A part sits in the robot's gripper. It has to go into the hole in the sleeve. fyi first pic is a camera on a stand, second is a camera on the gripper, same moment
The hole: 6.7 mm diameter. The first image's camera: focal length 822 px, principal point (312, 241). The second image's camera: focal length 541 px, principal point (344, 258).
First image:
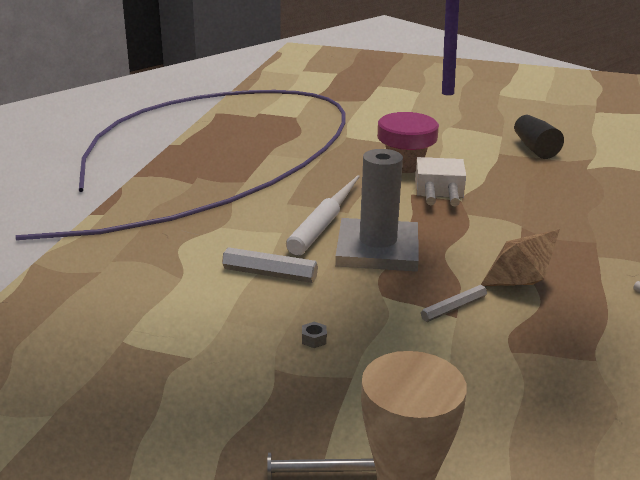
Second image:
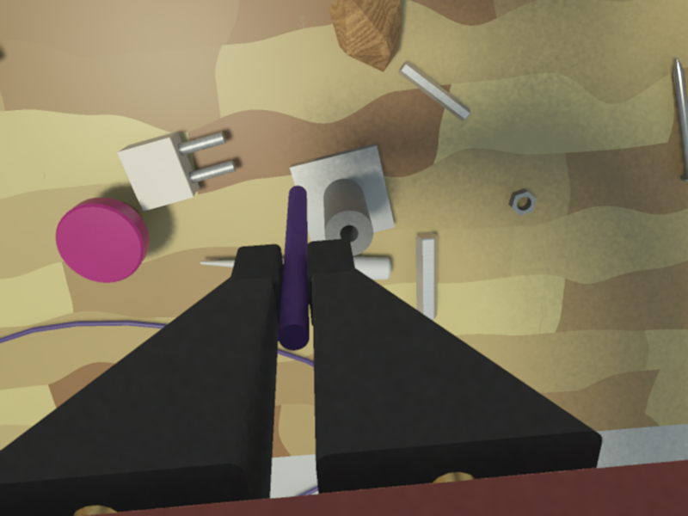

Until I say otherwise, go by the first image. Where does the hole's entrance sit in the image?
(383, 156)

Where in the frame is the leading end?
(448, 93)

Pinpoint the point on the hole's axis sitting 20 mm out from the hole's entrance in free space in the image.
(385, 113)

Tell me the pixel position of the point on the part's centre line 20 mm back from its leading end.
(450, 47)

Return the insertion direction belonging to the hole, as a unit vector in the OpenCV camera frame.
[-0.01, 0.87, 0.49]

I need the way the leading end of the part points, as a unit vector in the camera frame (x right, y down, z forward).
[0.03, 0.87, 0.49]

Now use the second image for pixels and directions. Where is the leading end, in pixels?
(297, 194)

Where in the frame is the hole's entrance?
(349, 233)

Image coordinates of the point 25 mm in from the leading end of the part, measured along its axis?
(296, 227)

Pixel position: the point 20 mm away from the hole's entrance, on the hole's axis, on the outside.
(352, 256)

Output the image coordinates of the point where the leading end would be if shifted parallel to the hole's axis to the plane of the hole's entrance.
(300, 170)

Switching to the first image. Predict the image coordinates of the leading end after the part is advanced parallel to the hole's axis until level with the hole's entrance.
(442, 150)

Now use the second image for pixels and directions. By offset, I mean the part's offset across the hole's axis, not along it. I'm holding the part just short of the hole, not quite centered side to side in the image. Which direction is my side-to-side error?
Leftward.

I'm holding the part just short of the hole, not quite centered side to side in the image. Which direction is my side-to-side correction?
Rightward.

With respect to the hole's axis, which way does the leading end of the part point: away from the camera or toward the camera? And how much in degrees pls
toward, 2°

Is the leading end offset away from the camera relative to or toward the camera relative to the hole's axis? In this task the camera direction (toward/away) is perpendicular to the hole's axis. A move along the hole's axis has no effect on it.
toward

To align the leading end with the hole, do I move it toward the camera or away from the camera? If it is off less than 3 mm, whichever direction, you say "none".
away

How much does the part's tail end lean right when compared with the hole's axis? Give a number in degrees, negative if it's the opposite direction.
1

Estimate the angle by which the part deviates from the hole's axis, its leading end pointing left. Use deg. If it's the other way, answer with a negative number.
1
